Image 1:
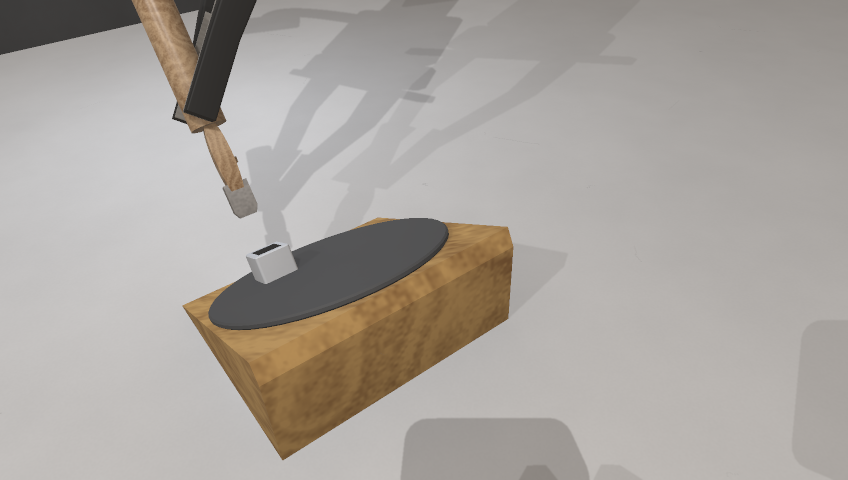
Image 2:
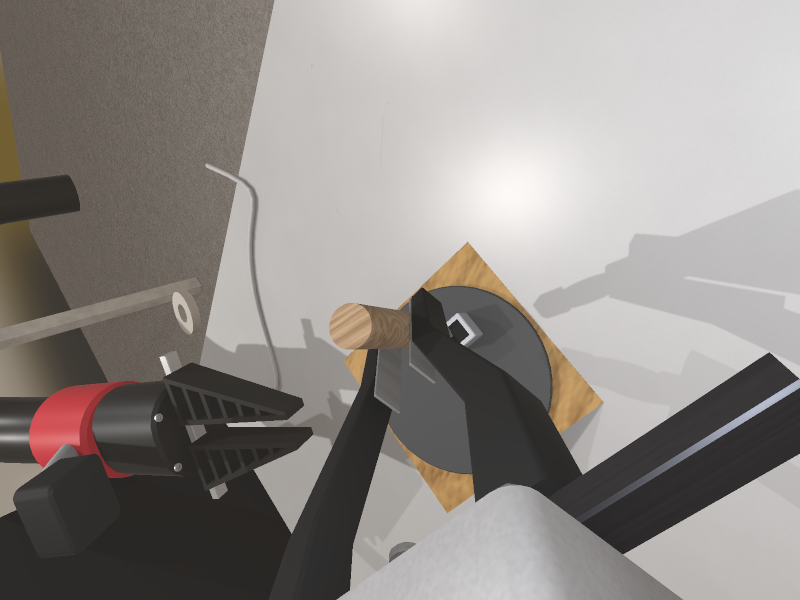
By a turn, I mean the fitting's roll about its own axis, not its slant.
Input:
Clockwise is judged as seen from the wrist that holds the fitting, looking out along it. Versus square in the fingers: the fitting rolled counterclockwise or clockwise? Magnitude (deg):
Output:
Clockwise, 9°
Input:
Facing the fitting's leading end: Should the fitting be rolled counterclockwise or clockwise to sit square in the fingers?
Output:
Clockwise
